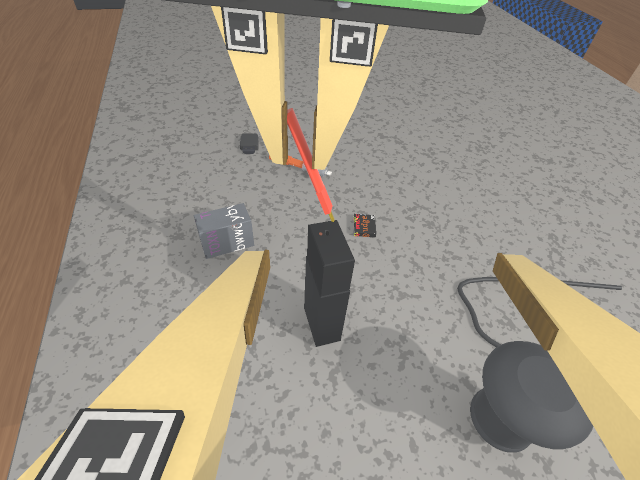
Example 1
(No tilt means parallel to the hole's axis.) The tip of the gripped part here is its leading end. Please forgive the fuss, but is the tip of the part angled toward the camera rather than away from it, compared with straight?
Yes

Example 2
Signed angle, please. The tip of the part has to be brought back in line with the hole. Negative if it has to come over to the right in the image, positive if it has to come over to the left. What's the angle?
25°

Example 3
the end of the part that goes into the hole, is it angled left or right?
right

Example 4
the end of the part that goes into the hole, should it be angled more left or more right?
left

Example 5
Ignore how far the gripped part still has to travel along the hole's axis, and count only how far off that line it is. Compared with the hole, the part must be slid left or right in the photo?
Left

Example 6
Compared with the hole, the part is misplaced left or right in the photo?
Right

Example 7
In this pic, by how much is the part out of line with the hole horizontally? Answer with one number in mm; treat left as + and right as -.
-2.7 mm
